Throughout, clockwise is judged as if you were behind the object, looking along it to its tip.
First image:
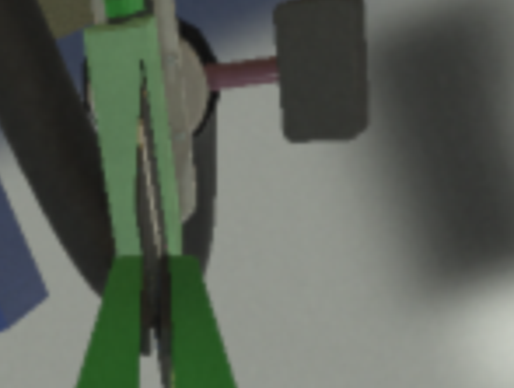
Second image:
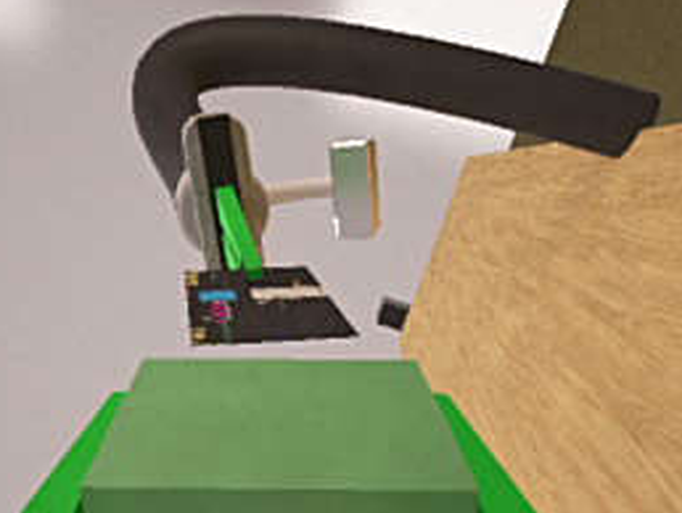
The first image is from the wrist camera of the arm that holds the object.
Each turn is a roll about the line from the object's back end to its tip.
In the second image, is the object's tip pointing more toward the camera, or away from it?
toward
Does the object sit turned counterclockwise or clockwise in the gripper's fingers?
counterclockwise
